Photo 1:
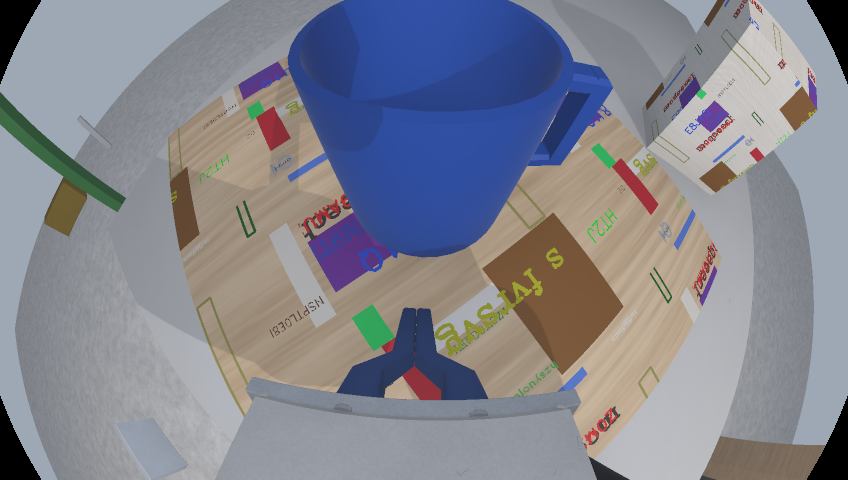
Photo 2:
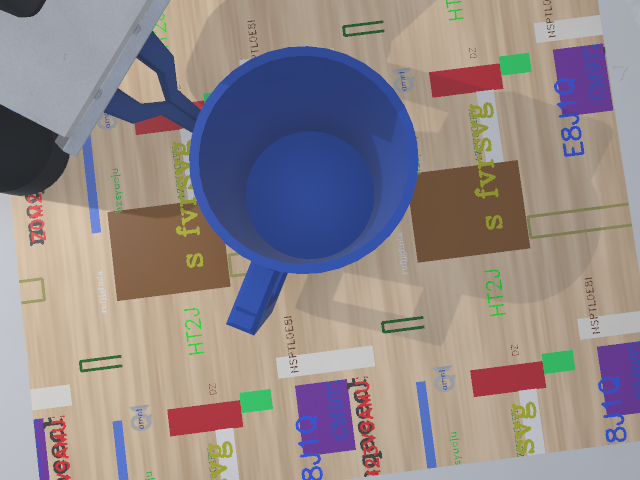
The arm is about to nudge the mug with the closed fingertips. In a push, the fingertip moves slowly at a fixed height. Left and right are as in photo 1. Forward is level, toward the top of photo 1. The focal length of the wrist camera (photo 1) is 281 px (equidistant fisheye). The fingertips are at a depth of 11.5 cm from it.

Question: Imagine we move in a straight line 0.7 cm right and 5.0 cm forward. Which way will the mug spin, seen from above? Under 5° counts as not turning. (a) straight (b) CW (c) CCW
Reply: a

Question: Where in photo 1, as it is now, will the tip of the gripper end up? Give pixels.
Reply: (433, 208)

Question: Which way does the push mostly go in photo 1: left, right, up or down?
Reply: up

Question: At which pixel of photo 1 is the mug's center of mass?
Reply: (442, 135)

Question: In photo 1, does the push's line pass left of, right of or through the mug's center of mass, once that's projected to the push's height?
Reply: Through it
